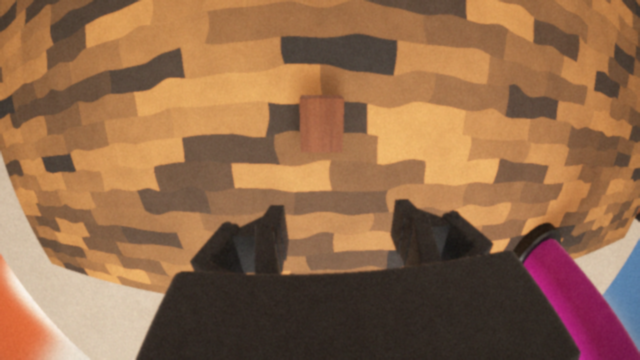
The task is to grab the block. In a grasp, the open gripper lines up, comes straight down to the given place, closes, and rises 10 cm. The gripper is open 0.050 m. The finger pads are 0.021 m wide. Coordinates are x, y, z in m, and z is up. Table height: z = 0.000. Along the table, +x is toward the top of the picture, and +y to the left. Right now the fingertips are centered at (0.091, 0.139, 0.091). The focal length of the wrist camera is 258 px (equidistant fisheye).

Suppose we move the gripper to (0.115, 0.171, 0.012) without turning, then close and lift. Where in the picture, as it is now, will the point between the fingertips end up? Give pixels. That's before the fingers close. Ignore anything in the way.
(286, 126)

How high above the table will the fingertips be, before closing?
0.012 m

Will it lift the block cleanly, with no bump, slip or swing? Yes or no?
No

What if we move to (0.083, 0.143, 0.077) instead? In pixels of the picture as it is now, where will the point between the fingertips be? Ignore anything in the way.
(329, 217)

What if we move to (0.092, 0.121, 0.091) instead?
(377, 219)
